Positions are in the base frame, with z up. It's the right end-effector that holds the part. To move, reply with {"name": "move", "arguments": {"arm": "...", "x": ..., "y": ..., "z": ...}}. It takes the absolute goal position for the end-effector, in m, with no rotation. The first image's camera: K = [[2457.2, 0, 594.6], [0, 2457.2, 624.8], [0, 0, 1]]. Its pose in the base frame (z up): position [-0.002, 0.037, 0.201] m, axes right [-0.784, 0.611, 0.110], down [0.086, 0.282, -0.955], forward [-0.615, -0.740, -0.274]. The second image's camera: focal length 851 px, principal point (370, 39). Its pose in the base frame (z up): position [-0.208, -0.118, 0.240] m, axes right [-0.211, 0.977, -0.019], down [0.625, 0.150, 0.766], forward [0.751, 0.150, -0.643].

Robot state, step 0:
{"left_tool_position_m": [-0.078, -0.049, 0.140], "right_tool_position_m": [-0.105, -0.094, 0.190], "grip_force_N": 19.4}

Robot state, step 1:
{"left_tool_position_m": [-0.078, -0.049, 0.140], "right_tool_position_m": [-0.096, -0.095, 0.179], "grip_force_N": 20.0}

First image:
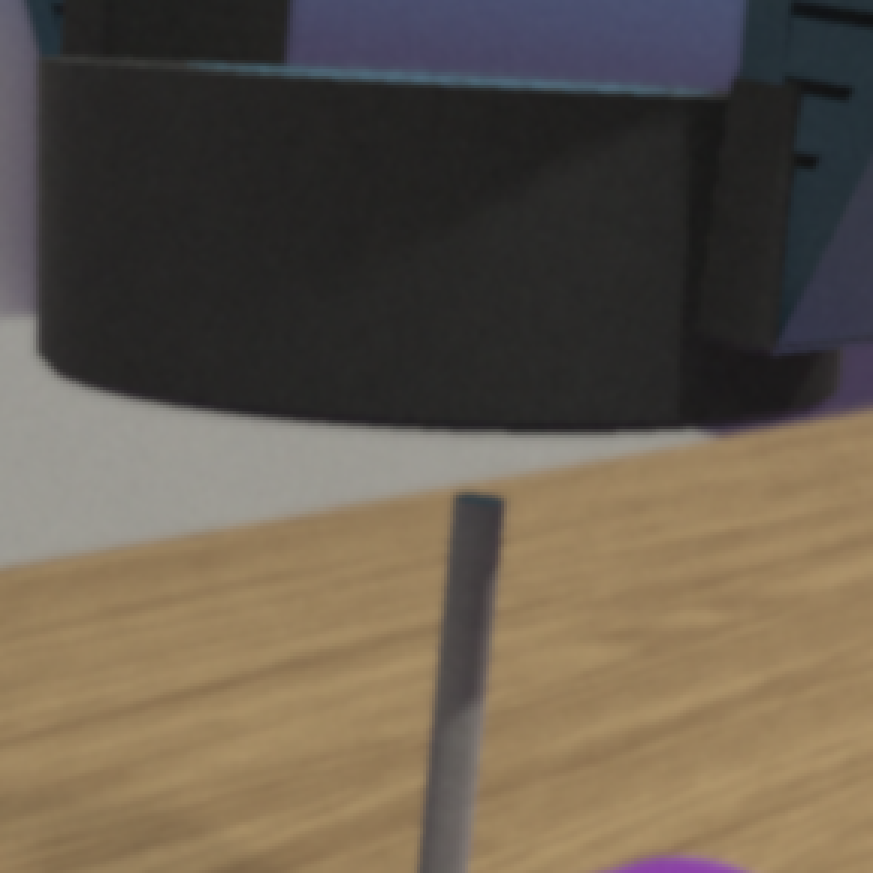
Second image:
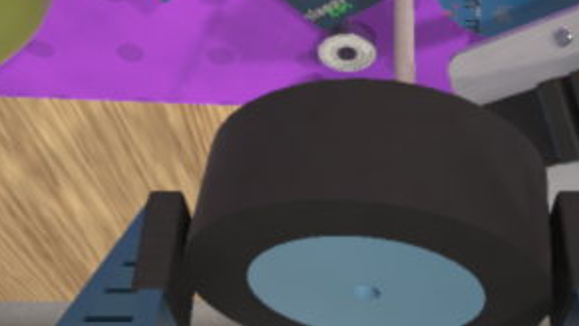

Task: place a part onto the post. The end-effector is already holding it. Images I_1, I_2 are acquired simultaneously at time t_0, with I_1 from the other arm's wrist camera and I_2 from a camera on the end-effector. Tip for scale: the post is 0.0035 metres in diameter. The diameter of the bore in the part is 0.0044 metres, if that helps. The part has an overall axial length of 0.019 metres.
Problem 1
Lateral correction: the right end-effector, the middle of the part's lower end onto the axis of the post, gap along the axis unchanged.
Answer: {"name": "move", "arguments": {"arm": "right", "x": -0.097, "y": -0.091, "z": 0.179}}
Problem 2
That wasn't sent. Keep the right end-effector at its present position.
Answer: {"name": "move", "arguments": {"arm": "right", "x": -0.096, "y": -0.095, "z": 0.179}}
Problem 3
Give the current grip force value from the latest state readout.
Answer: 20.0 N
